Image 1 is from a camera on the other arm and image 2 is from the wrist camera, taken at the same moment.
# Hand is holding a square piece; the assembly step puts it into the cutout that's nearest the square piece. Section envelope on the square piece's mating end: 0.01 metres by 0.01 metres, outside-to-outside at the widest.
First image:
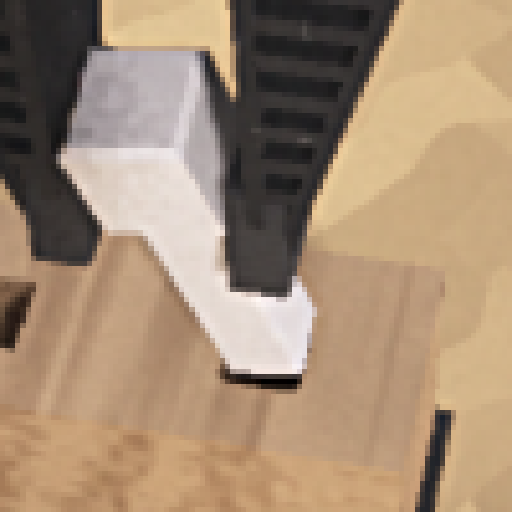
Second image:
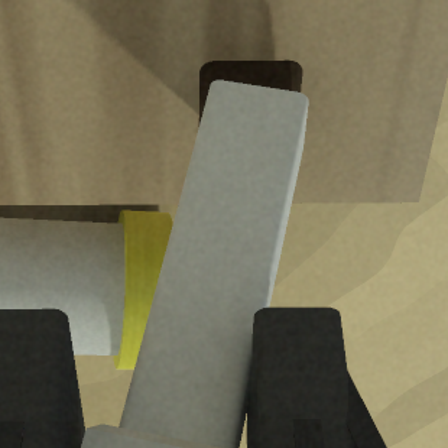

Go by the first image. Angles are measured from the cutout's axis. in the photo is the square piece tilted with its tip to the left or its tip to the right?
right

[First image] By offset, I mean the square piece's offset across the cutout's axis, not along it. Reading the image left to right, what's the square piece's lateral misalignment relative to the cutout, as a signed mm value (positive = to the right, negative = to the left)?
+0.8 mm

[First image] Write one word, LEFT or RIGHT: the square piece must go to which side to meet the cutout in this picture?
LEFT

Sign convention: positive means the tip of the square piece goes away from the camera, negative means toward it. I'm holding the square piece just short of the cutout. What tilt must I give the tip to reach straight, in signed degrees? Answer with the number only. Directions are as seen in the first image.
-10
